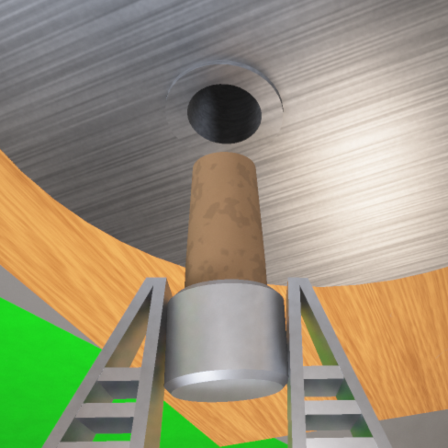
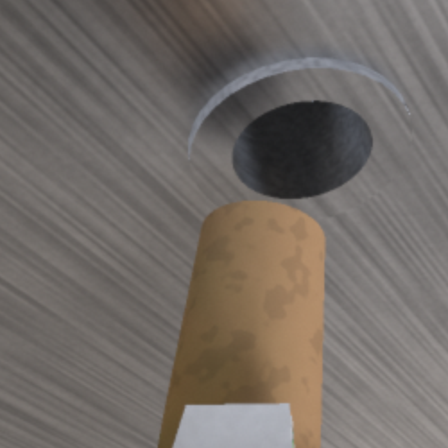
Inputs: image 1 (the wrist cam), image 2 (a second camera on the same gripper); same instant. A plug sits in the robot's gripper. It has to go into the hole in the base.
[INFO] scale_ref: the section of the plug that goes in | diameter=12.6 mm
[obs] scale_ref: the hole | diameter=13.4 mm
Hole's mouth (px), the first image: [224, 115]
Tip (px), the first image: [224, 170]
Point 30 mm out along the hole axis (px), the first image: [213, 244]
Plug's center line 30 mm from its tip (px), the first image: [226, 339]
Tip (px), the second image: [263, 237]
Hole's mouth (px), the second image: [302, 152]
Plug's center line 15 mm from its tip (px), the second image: [246, 389]
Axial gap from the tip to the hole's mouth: 9.0 mm
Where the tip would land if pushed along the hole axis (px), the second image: [249, 162]
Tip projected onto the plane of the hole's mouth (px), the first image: [227, 137]
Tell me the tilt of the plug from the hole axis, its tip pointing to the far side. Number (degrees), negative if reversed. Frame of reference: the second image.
-2
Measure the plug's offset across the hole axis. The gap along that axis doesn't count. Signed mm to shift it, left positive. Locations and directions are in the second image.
-5.1 mm
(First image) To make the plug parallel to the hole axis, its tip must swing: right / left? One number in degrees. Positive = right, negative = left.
5
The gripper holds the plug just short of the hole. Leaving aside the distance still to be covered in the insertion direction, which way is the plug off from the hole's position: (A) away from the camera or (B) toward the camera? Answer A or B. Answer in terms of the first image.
A
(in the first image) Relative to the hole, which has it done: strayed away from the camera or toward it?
away
